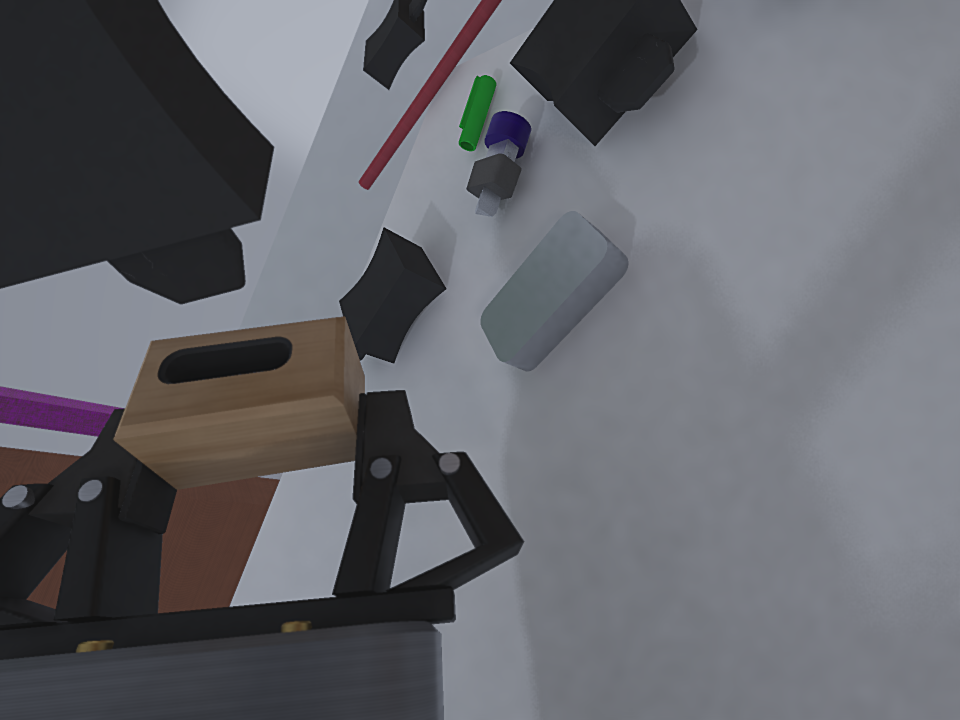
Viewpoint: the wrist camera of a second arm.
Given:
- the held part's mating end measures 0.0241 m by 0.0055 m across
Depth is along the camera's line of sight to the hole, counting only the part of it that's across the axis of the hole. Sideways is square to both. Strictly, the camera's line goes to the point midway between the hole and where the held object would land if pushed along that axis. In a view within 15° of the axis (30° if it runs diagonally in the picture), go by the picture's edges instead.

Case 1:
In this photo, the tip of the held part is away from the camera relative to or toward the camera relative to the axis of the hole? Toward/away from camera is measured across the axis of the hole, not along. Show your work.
Tip at (212, 291), hole at (226, 359)
Gap along the axis ≈ 11.5 mm
Pushed straight in, it lands at (234, 327)
Its miss has a component of 25.7 px away from the camera
Scale that way ≈ 2.9 px/mm
Offset = 25.7 / 2.9 = 8.9 mm
=> away
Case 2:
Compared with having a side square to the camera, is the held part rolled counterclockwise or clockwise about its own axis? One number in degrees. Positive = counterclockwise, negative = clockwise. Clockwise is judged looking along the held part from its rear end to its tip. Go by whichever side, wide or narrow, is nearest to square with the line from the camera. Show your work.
Across its tip, its midline runs from (179, 300) to (245, 282)
Square to the camera, that would run from (180, 312) to (242, 272)
So it's rolled about 33° clockwise
=> -33
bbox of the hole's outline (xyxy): [162, 339, 287, 380]
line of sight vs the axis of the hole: 48°
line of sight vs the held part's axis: 59°
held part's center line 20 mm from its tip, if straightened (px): (163, 211)
